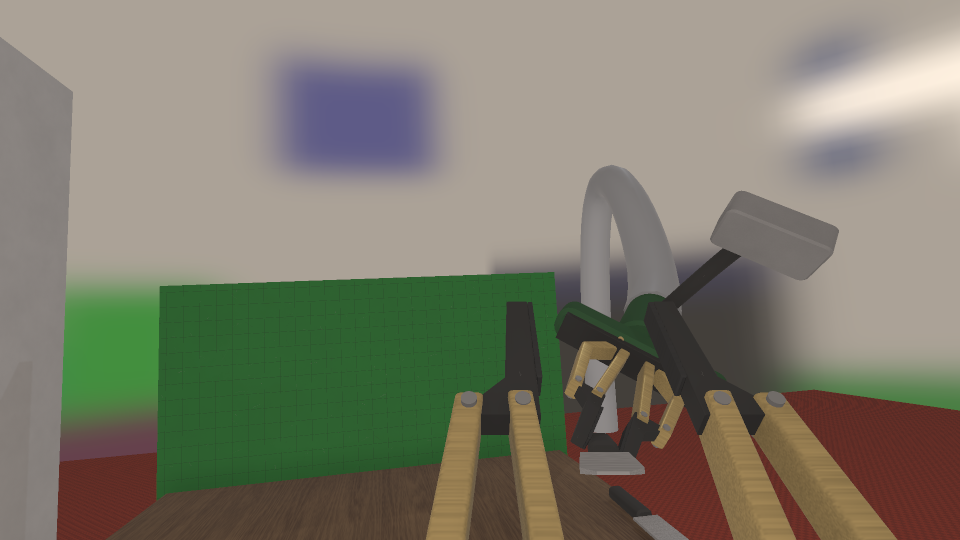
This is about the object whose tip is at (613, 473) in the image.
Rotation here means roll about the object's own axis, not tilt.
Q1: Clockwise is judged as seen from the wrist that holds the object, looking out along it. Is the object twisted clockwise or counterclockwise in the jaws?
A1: clockwise

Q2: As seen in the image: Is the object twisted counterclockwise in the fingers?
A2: yes
